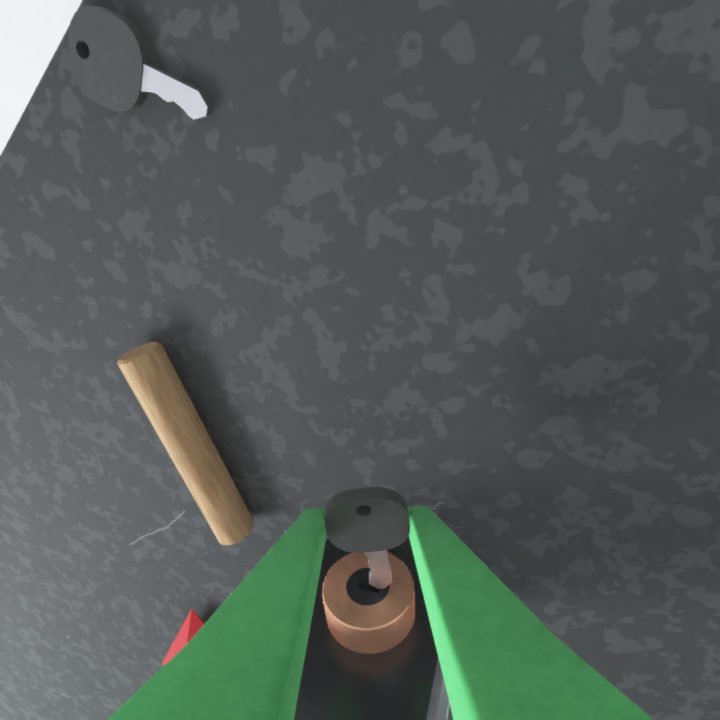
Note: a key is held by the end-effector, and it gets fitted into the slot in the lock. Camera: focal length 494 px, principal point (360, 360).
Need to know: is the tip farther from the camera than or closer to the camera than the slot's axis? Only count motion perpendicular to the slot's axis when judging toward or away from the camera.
closer
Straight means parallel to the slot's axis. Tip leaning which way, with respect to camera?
Away from the camera.
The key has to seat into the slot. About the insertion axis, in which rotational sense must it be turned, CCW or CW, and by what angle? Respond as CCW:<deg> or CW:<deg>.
CW:18
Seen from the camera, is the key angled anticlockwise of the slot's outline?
Yes
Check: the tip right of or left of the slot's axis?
right
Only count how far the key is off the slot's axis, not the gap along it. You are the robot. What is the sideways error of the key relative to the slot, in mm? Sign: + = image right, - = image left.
+4 mm
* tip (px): (381, 584)
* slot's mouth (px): (367, 585)
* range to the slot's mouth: 15.9 cm
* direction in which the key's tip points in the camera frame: [0.15, 0.81, 0.56]
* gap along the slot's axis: 0.002 m
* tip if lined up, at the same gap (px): (367, 580)
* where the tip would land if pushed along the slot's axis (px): (381, 589)
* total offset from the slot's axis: 0.004 m
